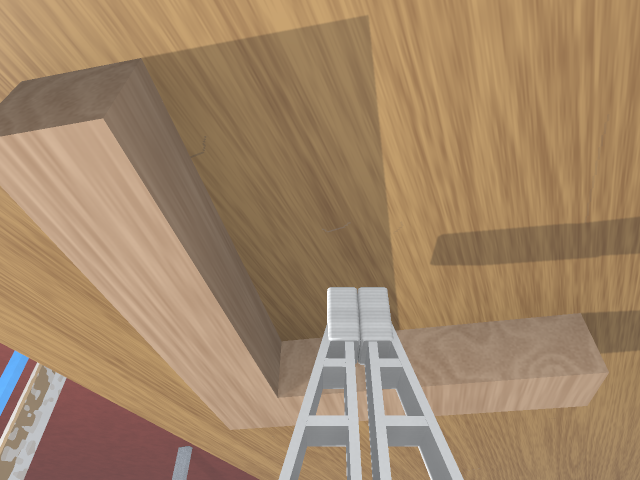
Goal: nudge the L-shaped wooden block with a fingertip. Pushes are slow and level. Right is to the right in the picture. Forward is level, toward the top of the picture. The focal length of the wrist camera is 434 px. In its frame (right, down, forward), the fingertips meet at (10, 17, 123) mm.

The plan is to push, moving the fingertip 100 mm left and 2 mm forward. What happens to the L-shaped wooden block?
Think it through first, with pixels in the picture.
The push goes from (355, 300) to (1, 296).
In the picture, it goes mostly left.
The center of mass is at (312, 339). Projected to the push's height, it's at (312, 350).
The push's line passes above the center of mass.
Pushing left, above the center of mass, turns it counterclockwise.
Answer: It slides, and turns counterclockwise by about 30° (seen from above).
